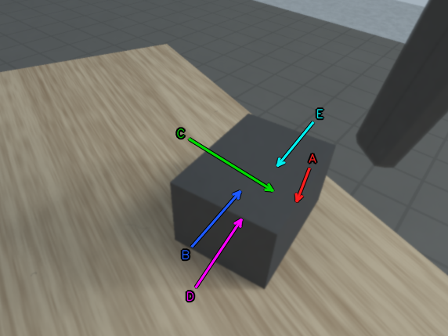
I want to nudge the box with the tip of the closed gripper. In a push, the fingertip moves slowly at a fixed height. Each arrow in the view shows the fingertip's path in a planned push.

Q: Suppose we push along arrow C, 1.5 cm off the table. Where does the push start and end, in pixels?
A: From [189, 139] to [272, 190]

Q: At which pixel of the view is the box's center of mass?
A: [255, 192]

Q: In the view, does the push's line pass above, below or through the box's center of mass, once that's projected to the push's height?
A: Above it

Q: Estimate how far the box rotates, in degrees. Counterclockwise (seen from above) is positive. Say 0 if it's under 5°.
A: -42
